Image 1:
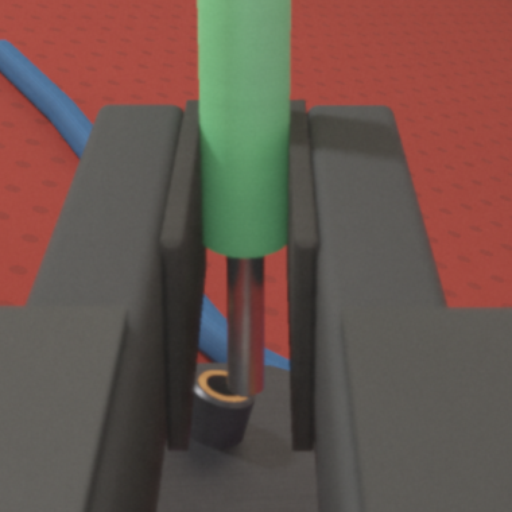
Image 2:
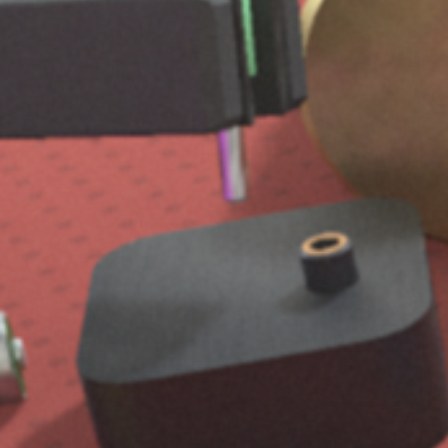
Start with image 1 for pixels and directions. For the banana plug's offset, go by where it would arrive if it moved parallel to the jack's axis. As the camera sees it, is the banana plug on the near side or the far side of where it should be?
the near side
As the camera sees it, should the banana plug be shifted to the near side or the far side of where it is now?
the far side
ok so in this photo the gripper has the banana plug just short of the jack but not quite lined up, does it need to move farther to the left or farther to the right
farther to the left
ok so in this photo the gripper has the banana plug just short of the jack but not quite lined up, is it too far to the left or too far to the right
too far to the right
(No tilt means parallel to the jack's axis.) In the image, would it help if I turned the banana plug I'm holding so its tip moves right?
No
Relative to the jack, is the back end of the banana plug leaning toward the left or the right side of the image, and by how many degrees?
Toward the left side, 15 degrees
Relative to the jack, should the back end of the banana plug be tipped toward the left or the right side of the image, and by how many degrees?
Toward the right side, 15 degrees
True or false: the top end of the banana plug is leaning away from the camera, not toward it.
False
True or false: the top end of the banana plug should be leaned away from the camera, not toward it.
True
